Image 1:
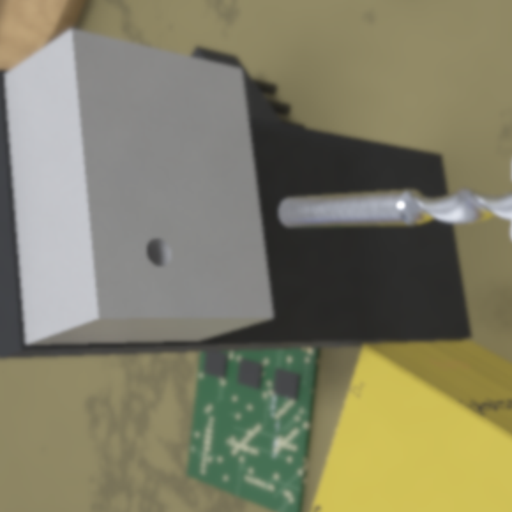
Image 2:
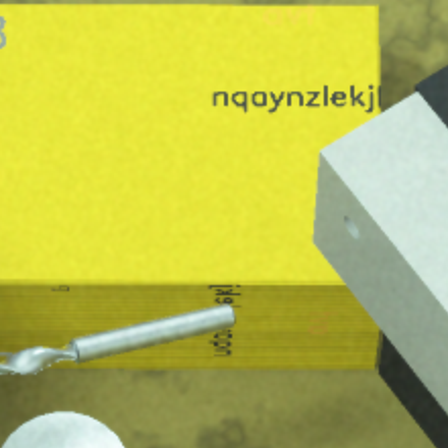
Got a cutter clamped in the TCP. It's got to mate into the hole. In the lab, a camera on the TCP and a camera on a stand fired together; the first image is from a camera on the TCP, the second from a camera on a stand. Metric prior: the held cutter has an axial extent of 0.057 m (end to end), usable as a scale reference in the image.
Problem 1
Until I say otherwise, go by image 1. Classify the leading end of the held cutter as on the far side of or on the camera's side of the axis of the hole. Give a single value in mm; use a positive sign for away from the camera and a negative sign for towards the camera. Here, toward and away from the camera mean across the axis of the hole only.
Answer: +4.1

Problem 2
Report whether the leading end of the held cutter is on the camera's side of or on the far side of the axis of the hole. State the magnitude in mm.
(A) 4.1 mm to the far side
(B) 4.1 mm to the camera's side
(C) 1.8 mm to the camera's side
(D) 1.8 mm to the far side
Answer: A

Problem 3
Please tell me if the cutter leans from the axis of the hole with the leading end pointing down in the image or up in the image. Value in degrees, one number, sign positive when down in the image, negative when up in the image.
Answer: -10

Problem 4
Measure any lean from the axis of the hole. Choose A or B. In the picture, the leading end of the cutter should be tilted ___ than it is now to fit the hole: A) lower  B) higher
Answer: A

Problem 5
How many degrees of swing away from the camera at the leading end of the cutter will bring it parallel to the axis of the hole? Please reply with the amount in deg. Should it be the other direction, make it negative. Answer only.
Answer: -16

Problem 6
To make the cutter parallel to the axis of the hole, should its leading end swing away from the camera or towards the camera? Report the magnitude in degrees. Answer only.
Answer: Towards, 16°

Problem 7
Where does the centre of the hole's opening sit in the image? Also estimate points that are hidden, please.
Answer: [159, 252]

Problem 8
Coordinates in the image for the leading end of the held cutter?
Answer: [290, 212]

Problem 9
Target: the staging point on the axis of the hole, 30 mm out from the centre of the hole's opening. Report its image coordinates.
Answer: [306, 193]

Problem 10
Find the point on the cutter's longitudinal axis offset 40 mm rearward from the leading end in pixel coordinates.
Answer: [504, 203]

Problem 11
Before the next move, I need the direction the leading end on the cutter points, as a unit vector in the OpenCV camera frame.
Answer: [-0.64, 0.00, 0.77]

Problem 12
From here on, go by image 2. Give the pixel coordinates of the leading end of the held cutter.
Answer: [231, 314]

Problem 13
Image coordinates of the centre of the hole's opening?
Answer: [351, 228]

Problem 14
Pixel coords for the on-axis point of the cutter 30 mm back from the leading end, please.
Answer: [45, 357]

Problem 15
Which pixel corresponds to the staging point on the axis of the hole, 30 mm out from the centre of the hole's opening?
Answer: [189, 328]

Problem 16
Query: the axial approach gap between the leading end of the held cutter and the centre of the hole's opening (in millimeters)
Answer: 22.3 mm

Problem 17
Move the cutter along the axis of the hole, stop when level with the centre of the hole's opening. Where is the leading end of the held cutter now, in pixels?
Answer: [350, 241]

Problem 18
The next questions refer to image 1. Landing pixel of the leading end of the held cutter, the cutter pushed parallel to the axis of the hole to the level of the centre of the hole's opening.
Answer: [185, 253]
